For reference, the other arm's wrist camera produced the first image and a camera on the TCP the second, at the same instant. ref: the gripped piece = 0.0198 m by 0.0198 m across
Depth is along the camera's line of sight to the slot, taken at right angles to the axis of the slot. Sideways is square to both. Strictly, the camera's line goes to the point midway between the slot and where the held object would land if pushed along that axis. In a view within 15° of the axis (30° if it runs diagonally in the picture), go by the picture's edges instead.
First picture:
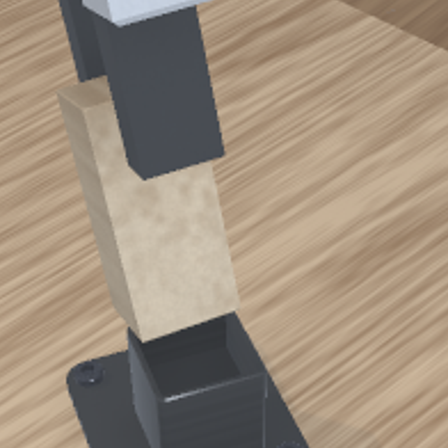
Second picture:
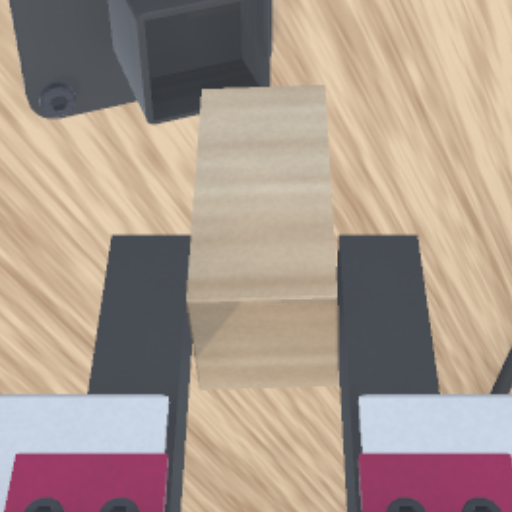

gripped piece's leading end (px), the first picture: [175, 309]
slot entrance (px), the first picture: [194, 348]
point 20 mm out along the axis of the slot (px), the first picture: [191, 274]
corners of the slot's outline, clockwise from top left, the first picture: [131, 328], [225, 303], [260, 369], [162, 396]
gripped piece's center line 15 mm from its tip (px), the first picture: [158, 236]
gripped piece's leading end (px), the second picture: [266, 131]
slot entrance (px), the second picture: [207, 59]
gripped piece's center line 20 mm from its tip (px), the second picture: [266, 219]
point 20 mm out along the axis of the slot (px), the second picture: [245, 125]
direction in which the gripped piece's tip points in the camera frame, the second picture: [0.00, -0.64, 0.77]
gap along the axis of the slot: 16.7 mm
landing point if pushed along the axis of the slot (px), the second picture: [233, 77]
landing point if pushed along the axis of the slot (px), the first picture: [179, 369]
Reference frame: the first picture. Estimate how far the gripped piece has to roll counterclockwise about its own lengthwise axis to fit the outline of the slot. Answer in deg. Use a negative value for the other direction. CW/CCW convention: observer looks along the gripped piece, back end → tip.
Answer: -3
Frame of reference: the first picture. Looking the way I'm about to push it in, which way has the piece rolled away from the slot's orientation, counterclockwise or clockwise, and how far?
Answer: Counterclockwise, 3°.
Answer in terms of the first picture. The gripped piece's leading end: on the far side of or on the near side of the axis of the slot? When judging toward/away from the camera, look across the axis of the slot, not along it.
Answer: near side
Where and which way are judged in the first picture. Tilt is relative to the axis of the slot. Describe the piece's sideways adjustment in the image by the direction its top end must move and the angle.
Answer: Right, 9°
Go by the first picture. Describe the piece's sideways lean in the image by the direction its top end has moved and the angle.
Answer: Left, 9°
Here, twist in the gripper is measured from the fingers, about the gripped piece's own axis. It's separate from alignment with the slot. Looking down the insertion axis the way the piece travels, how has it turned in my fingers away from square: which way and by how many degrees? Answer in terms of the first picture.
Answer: Counterclockwise, 3 degrees
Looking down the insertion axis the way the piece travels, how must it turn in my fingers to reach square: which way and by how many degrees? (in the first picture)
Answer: Clockwise, 3 degrees
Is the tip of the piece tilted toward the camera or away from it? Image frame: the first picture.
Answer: toward
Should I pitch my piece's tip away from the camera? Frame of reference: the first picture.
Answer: Yes.
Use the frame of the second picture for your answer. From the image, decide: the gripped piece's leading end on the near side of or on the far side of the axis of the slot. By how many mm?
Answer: 6.4 mm to the far side
